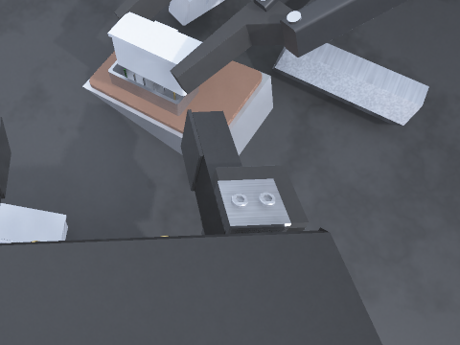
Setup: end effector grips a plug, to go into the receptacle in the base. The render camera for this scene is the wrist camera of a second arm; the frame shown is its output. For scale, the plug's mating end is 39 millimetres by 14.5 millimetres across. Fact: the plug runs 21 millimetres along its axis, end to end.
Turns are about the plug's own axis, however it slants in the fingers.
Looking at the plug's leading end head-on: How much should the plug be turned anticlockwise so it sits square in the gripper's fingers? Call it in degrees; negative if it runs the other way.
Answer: +22

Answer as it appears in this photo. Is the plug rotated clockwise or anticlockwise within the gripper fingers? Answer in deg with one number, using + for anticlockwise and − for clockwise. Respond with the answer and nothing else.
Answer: +22

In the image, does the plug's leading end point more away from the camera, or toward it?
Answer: Away
